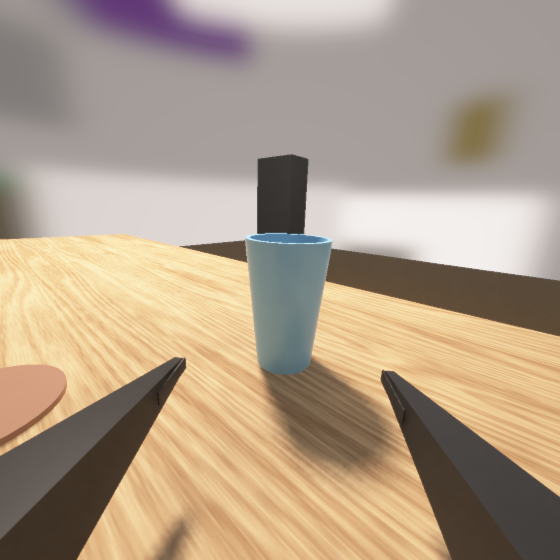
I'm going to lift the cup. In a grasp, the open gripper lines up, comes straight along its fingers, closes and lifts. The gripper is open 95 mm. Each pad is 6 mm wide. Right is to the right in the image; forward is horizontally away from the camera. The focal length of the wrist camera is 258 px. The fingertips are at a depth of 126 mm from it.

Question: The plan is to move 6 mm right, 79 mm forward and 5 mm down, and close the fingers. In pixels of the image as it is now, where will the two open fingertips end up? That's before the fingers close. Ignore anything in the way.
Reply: (228, 311) and (349, 317)

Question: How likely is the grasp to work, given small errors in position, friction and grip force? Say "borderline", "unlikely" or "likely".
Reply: borderline

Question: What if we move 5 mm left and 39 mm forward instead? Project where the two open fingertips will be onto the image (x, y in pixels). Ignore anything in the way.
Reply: (199, 327) and (350, 336)

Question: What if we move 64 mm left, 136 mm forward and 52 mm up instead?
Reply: (164, 229) and (264, 233)

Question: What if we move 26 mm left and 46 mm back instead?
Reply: (55, 442) and (353, 467)

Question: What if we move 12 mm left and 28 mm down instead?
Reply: (166, 409) and (349, 422)
